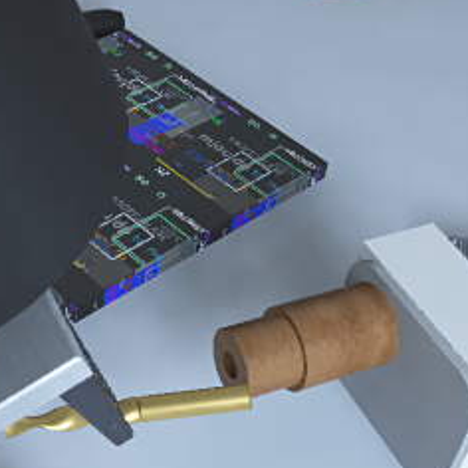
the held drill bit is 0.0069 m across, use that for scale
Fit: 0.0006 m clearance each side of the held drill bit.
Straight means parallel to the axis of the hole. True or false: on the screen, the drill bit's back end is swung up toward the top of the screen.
True
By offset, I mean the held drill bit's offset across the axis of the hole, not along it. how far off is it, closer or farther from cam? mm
closer, 17 mm
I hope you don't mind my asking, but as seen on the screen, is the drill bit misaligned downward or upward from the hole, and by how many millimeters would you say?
Downward, 10 mm
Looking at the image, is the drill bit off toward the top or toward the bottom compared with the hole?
It's off toward the bottom of the image.
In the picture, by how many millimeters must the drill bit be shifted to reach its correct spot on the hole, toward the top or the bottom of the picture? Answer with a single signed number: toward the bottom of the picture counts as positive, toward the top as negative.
-10 mm
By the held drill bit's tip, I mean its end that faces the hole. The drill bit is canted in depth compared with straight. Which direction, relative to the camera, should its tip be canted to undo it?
Away from the camera
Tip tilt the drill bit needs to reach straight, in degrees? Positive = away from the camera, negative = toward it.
+25°
